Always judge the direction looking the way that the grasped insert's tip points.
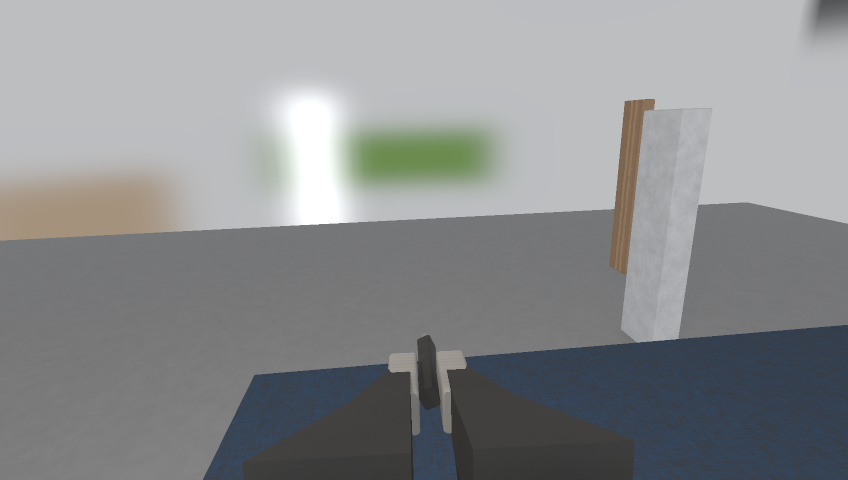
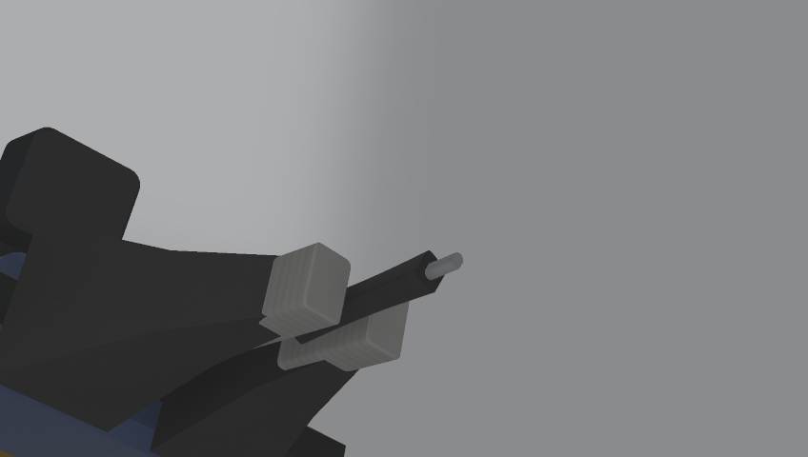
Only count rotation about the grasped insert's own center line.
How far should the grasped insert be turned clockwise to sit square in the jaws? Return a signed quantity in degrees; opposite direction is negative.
23.8
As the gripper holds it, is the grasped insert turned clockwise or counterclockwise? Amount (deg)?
Counterclockwise, 23.8 deg
